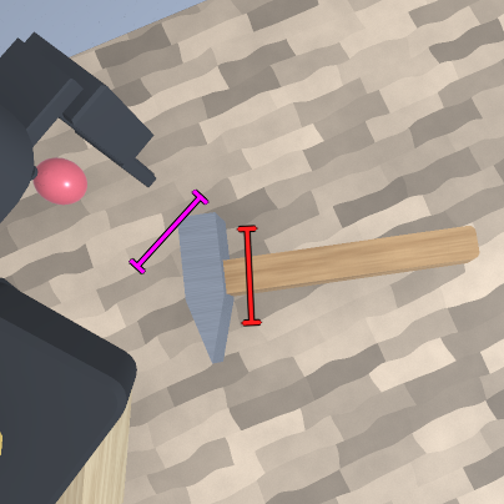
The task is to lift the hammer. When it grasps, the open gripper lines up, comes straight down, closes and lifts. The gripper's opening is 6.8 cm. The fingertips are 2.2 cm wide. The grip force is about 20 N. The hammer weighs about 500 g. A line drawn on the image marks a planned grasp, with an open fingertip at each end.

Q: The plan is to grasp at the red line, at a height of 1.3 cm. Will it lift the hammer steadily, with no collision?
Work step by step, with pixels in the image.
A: Open fingertips: (247, 228) and (251, 322)
Way in: clear.
The fingers overlap it by 0.7 cm from their tips.
Width at the pads: 2.5 cm
Once gripped, the pads press on it head-on.
Weight: about 500 g
Center of mass: (223, 274), 1.9 cm horizontally from the middle of where it's gripped
The pads can hold that.
Answer: Yes.
